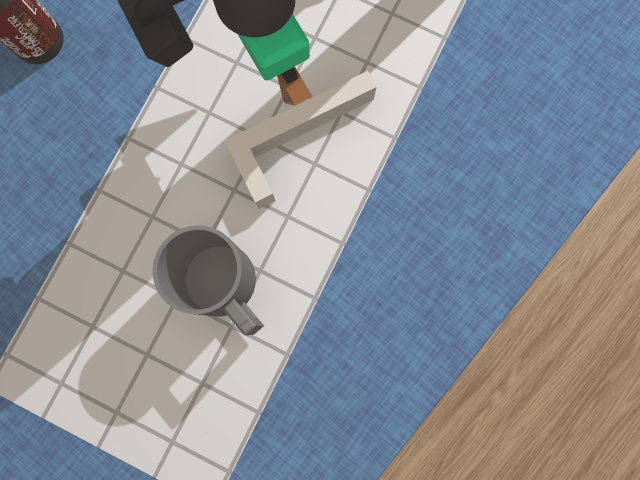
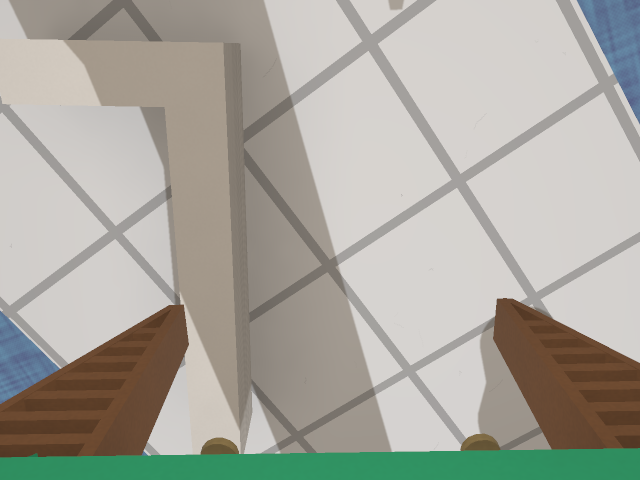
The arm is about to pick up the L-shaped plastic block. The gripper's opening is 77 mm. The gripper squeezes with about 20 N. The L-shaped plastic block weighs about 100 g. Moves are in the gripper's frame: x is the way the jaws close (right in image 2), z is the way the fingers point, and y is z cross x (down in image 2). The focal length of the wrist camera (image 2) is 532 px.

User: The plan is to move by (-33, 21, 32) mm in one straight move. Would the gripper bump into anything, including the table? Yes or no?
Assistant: No
